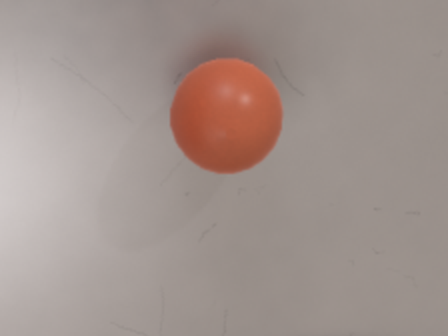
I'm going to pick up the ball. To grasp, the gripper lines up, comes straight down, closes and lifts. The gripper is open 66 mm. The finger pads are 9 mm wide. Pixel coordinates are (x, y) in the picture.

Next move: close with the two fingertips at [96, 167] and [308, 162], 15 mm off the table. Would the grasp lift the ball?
No
